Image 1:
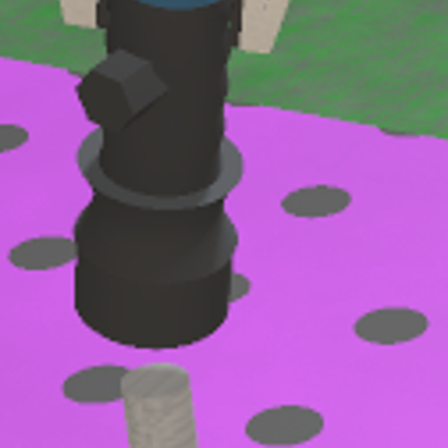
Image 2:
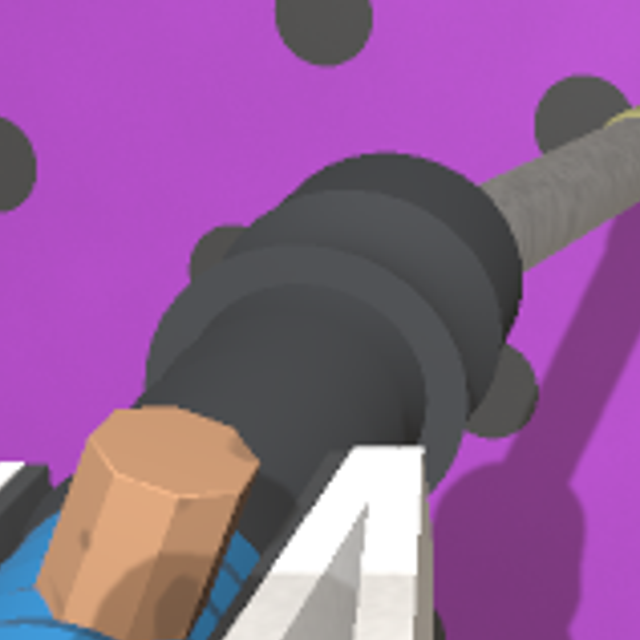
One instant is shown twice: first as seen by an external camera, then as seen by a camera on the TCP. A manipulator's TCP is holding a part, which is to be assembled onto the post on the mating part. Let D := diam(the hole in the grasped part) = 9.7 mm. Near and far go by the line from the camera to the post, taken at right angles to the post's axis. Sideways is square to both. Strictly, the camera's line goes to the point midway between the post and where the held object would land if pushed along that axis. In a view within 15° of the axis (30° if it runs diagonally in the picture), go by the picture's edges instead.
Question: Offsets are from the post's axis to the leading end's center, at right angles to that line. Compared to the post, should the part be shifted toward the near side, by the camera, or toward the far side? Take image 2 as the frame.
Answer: Toward the far side, 1.1 mm.
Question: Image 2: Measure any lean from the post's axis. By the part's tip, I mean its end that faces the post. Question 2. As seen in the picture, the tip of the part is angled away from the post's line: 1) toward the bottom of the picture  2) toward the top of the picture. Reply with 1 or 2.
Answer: 2
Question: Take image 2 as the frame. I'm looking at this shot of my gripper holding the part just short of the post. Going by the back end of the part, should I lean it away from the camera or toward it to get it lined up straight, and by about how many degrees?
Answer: Away from the camera, 6°
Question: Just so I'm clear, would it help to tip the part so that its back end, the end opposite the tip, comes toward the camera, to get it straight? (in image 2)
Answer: No
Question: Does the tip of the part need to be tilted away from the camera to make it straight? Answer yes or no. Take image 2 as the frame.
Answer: no
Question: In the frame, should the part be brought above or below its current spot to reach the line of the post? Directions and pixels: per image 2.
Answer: Below
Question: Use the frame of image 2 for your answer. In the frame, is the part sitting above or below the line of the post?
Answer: Above
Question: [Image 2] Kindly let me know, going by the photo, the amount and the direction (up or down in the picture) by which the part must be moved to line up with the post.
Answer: Down, 0.8 mm
